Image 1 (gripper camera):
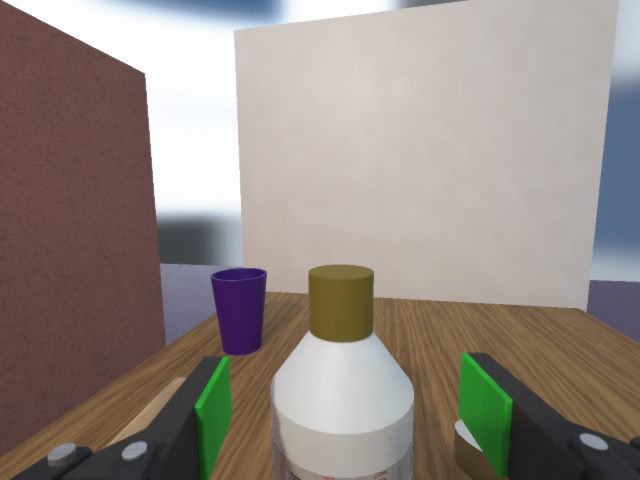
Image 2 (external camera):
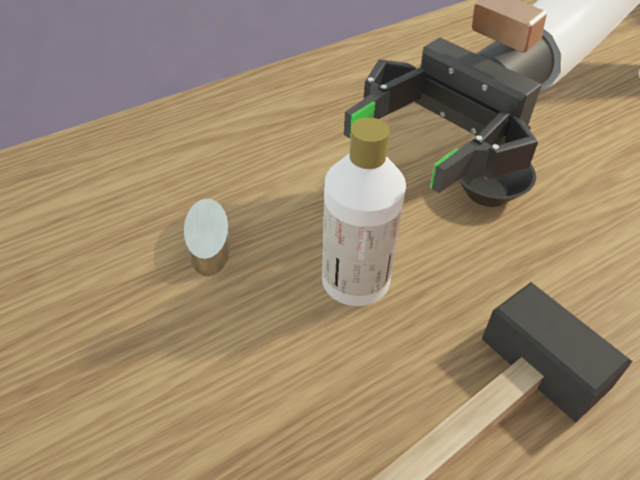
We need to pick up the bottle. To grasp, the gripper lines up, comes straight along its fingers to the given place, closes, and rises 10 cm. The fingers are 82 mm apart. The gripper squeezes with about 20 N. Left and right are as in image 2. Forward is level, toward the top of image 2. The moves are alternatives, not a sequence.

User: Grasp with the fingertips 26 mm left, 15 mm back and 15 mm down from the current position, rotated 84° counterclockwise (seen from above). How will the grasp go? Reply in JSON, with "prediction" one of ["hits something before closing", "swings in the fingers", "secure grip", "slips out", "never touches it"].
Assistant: {"prediction": "secure grip"}

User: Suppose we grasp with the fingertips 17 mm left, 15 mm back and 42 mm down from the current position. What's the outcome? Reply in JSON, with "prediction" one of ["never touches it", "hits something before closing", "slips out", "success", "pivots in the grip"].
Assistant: {"prediction": "success"}

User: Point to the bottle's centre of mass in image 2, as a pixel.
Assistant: (360, 226)

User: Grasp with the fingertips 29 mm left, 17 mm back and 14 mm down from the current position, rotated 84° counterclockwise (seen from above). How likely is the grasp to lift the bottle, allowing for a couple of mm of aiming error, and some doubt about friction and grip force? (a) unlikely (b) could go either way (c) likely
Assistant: c
